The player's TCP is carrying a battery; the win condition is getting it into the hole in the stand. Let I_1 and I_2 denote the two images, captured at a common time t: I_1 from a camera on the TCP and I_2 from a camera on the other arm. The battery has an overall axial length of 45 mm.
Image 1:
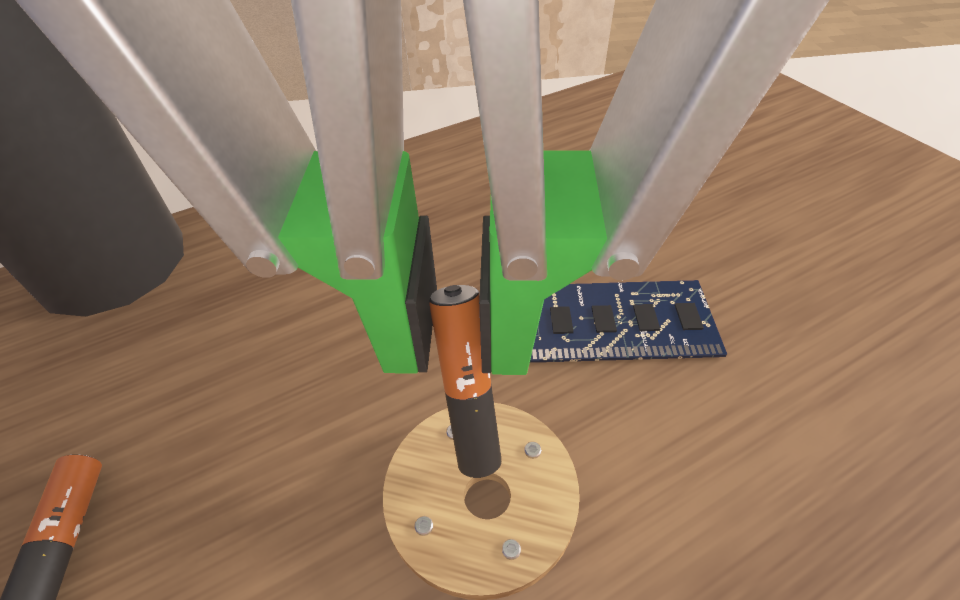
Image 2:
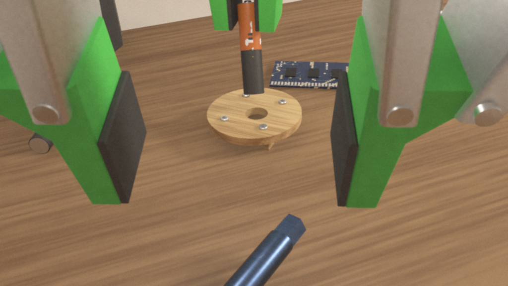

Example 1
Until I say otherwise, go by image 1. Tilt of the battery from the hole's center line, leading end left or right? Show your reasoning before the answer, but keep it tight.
Leading end at [480, 463]
30 mm back along its center line: [462, 353]
If it were straight, that would be at [476, 396]
The difference has a component of 12.9 px left
At about 4.85 px/mm, that's 12.9 / 4.85 = 2.7 mm
Its upper end leans asin(2.7 / 30) = 5° that way, so its leading end points right
Final answer: Right
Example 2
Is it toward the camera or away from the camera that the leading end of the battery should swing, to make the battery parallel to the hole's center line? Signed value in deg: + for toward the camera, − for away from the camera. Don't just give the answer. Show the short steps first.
Leading end at [480, 463]
30 mm back along its center line: [462, 353]
If it were straight, that would be at [476, 396]
The difference has a component of 52.4 px away from the camera
At about 4.07 px/mm, that's 52.4 / 4.07 = 12.9 mm
Its upper end leans asin(12.9 / 30) = 25° that way, so its leading end points toward the camera
Final answer: -25
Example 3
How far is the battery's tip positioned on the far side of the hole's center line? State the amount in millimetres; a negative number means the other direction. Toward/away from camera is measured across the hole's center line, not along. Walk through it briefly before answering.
Image 1: leading end at [480, 463], hole at [487, 495]
Image 2: leading end at [254, 94], hole at [256, 113]
Let g be the gap along the axis, d the offset away from image 1's camera, and s the offset to the right in image 1
s ≈ -1.4 mm
In image 1 it looks 7.1 mm out along the axis: 0.37 g + 0.93 d + 0.01 s = 7.1
In image 2 it looks 9.7 mm out along the axis: 0.85 g + 0.53 d - 0.08 s = 9.7
Solving: g = 8.7 mm, d = 4.2 mm
Final answer: 4.2
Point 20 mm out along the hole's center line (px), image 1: [486, 459]
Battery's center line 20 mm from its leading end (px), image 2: [251, 53]
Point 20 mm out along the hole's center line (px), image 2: [254, 78]
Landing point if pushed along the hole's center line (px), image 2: [254, 108]
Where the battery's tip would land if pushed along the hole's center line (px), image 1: [480, 479]
